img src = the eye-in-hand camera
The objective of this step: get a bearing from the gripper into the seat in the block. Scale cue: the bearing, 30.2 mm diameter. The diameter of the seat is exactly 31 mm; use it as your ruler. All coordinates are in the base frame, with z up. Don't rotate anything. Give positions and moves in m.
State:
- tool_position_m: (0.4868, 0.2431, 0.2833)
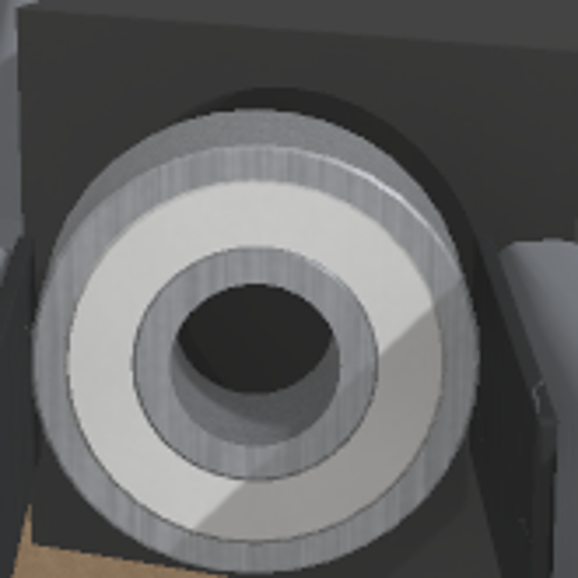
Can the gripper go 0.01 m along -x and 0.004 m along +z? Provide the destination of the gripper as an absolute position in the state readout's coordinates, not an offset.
(0.4768, 0.2431, 0.2873)
